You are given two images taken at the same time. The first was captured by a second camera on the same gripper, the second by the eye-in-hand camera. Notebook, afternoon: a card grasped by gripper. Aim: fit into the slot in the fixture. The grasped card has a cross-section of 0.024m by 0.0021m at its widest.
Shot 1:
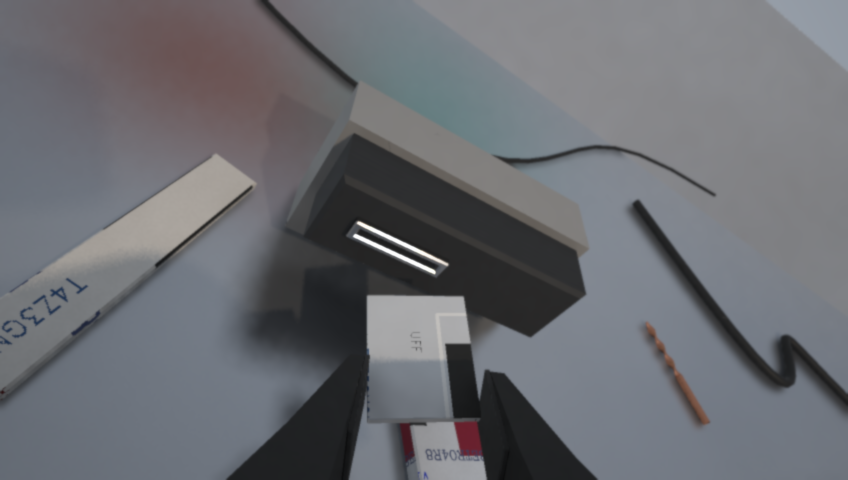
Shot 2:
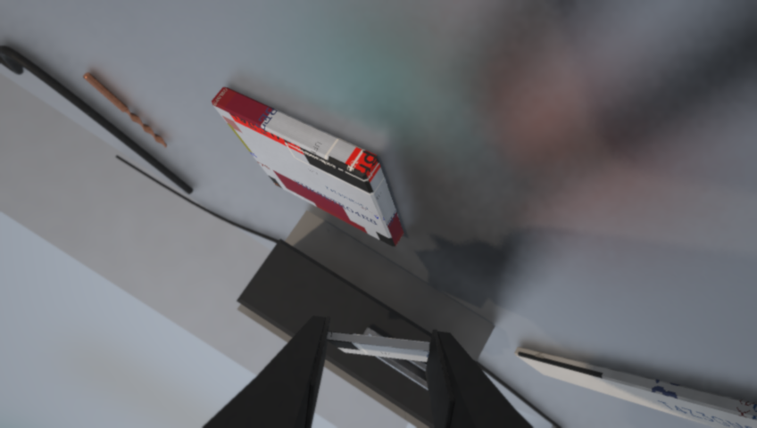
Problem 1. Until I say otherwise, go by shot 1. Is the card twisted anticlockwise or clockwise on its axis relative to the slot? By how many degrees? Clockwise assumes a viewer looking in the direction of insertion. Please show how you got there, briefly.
Across its leading end, its midline runs from (367, 297) to (462, 298)
Matched to the slot, that would run from (372, 284) to (455, 310)
So it's rolled about 25° anticlockwise
So: 25° anticlockwise
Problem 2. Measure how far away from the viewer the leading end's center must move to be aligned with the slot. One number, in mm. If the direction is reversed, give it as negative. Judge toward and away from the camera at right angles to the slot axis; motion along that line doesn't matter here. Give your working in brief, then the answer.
Leading end at (415, 297), slot at (398, 251)
Gap along the axis ≈ 14.5 mm
Pushed straight in, it lands at (418, 256)
Its miss has a component of 3.3 px away from the viewer
Scale that way ≈ 2.65 px/mm
Offset = 3.3 / 2.65 = 1.2 mm
So: -1.2
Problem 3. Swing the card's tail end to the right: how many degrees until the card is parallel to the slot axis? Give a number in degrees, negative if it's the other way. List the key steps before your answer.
Leading end at (415, 297)
30 mm back along its center line: (424, 411)
If it were straight, that would be at (407, 407)
The difference has a component of 17.2 px to the right
At about 4.74 px/mm, that's 17.2 / 4.74 = 3.6 mm
Its tail end leans asin(3.6 / 30) = 7° that way, so its leading end points to the left
So: -7
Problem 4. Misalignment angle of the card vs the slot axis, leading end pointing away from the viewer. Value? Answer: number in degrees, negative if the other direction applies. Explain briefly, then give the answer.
If it were straight, the card would be seen about 49° from end-on
It's seen about 53° from end-on
Its tail end leans 53 - 49 = 4° away from the viewer, so its leading end points toward the viewer
So: -4
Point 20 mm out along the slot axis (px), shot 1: (392, 310)
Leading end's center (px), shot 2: (385, 353)
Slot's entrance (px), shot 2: (399, 359)
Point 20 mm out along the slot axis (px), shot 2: (405, 359)
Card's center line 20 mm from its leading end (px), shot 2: (381, 346)
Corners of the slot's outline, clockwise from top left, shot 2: (369, 335), (434, 377), (430, 384), (365, 342)
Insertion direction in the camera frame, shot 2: [-0.04, 0.29, 0.96]
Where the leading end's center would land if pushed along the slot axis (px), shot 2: (383, 354)
